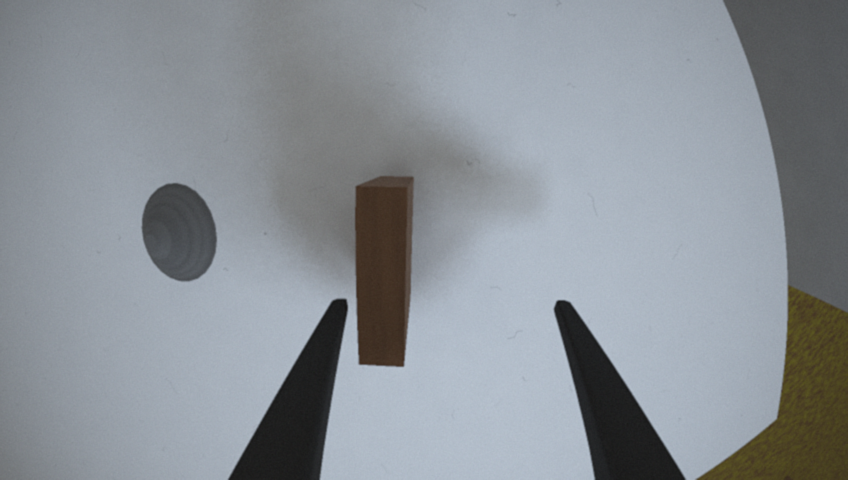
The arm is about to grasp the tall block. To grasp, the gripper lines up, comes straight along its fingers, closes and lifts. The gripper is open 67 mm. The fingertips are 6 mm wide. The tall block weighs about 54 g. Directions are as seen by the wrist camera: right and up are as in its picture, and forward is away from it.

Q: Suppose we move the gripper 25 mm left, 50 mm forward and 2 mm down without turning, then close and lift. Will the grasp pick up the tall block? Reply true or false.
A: true

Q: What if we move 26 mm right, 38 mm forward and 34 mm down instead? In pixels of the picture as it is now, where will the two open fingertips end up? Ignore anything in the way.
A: (428, 366) and (576, 362)

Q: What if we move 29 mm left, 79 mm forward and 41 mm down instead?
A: (327, 352) and (450, 356)

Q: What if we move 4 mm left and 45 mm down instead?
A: (341, 429) and (533, 429)

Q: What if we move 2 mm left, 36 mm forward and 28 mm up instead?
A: (360, 221) and (522, 224)

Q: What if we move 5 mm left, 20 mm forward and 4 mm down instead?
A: (345, 304) and (524, 306)

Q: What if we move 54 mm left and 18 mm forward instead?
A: (228, 289) and (394, 297)

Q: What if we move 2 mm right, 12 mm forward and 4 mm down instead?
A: (361, 310) and (549, 311)
